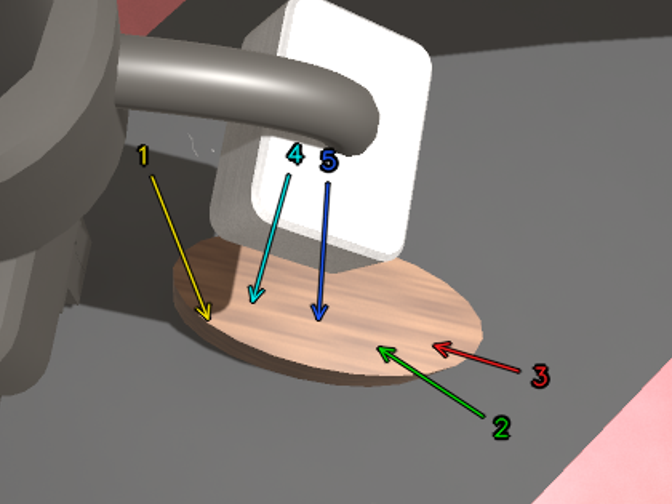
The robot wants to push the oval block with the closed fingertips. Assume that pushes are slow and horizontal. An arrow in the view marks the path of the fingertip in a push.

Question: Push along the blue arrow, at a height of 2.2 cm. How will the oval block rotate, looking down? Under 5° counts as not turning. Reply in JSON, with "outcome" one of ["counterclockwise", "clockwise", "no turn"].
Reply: {"outcome": "no turn"}

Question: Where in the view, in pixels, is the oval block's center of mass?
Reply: [317, 312]

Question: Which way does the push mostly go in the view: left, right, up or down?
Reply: down
